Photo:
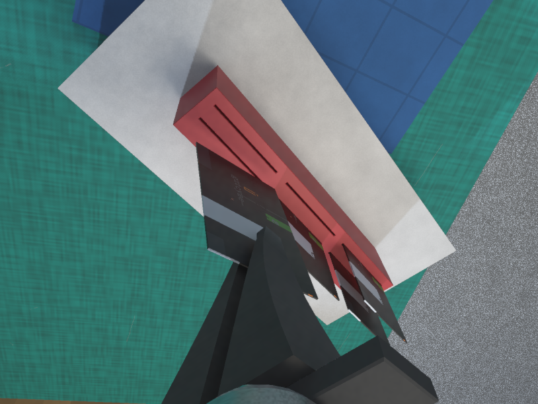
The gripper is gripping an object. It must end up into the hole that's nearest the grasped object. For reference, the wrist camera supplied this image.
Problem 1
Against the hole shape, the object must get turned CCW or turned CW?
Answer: CW
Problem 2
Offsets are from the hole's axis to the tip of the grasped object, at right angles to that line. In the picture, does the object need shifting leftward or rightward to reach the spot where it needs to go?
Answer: It needs shifting leftward.
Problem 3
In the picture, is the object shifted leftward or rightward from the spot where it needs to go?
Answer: It's shifted rightward.
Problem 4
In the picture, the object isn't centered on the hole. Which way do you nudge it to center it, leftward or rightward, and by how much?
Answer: Leftward, 2.2 mm
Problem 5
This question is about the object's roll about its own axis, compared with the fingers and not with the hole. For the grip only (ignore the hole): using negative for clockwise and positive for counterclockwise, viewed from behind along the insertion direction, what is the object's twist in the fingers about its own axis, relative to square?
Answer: 7°
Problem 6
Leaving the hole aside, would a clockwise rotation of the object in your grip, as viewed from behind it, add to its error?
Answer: No
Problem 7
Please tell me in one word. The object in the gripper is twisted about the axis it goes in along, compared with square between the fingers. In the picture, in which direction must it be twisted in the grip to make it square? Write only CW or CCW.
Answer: CW
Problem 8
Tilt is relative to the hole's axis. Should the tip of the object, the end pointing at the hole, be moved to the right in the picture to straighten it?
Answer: Yes
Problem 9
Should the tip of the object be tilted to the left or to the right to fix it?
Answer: The tip should be tilted to the right.
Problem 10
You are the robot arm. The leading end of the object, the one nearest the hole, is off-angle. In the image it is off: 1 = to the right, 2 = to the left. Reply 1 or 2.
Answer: 2
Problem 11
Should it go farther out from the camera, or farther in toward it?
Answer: Farther in toward the camera, 2.6 mm.
